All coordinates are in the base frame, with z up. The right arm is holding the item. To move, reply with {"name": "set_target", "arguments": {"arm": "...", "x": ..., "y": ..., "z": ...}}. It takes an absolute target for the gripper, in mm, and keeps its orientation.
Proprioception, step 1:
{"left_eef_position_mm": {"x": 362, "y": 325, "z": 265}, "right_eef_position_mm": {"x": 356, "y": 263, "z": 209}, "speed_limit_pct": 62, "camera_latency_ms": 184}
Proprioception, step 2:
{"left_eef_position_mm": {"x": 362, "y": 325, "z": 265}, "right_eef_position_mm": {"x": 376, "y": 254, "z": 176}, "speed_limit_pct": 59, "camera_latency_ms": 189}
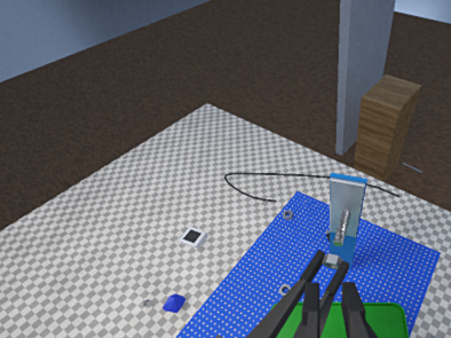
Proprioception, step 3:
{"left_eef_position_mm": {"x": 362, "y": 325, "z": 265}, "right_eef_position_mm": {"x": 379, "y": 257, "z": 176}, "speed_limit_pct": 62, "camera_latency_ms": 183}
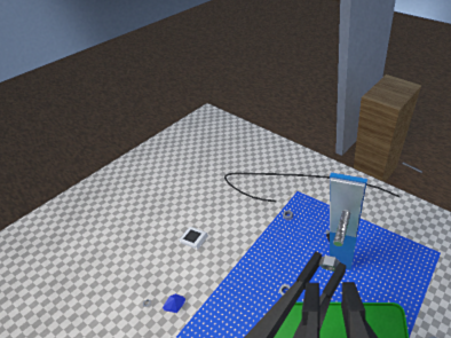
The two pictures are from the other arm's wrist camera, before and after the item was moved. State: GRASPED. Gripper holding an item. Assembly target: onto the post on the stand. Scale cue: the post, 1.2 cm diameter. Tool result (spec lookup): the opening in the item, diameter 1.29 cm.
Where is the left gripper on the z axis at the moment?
265 mm
